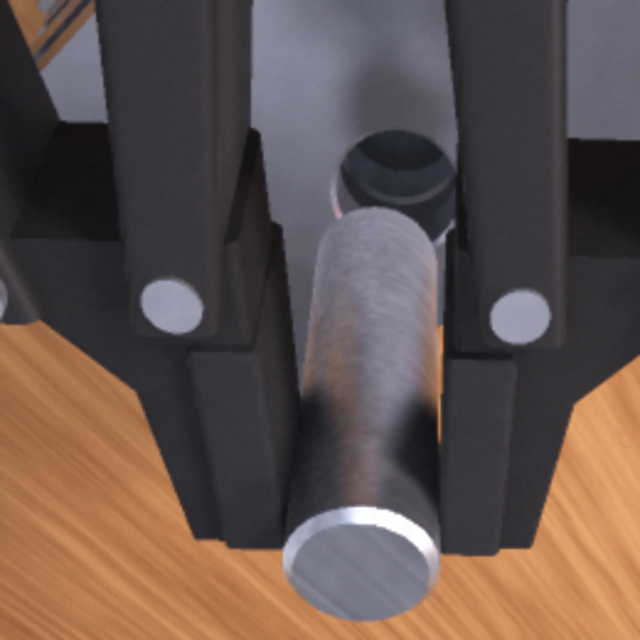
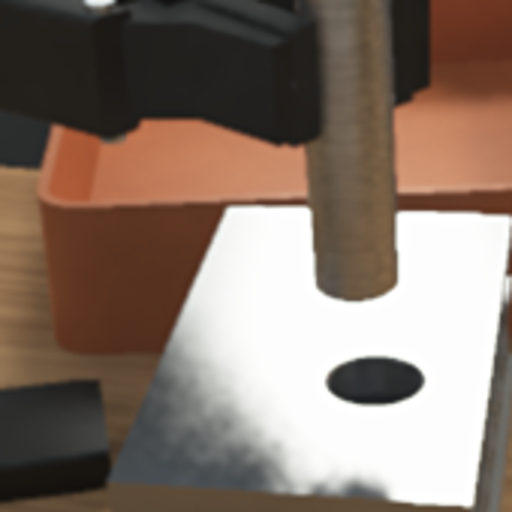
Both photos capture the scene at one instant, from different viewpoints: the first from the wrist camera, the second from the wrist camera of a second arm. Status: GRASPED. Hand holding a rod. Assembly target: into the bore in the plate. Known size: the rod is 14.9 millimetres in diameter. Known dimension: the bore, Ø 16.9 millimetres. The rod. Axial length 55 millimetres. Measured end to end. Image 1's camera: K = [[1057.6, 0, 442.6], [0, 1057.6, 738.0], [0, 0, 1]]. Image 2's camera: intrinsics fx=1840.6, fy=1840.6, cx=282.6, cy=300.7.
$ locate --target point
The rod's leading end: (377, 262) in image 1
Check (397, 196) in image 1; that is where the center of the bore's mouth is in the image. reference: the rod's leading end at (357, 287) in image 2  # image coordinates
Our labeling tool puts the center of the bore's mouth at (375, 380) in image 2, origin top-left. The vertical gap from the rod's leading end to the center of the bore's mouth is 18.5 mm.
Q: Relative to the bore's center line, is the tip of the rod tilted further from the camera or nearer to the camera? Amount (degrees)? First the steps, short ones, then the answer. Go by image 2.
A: If it were straight, the rod would be seen about 62° from end-on
It's seen about 65° from end-on
Its rear end leans 65 - 62 = 3° further from the camera, so its tip points nearer to the camera
=> 3 degrees nearer

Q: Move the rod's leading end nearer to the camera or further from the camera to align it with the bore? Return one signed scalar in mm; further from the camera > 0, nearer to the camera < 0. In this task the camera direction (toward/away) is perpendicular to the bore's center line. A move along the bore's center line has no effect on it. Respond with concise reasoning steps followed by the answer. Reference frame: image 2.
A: Image 2: tip at (357, 287), bore at (375, 380)
Image 1: tip at (377, 262), bore at (397, 196)
Let g be the gap along the axis, d the offset away from image 2's camera, and s the offset to the right in image 2
s ≈ -2.6 mm
In image 2 it looks 15.8 mm out along the axis: 0.85 g + 0.52 d = 15.8
In image 1 it looks 7.6 mm out along the axis: 0.49 g - 0.68 d + 0.54 s = 7.6
Solving: g = 18.5 mm, d = 0.1 mm
=> -0.1

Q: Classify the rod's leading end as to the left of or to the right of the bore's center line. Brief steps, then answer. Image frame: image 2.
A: Tip at (357, 287), bore at (375, 380)
Gap along the axis ≈ 18.5 mm
Pushed straight in, it lands at (359, 380)
Its miss has a component of 15.1 px to the left
Scale that way ≈ 5.74 px/mm
Offset = 15.1 / 5.74 = 2.6 mm
=> Left
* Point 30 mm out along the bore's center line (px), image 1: (388, 333)
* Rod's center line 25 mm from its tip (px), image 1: (370, 383)
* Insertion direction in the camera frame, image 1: [0.01, -0.84, 0.55]
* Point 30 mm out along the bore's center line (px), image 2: (371, 226)
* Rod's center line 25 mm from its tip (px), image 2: (350, 149)
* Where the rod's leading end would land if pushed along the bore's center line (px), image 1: (383, 182)

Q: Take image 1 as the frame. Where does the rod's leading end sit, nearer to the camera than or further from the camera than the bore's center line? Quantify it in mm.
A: 1.7 mm nearer

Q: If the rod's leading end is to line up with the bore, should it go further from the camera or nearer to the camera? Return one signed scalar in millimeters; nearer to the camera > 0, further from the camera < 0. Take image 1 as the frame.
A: -1.7
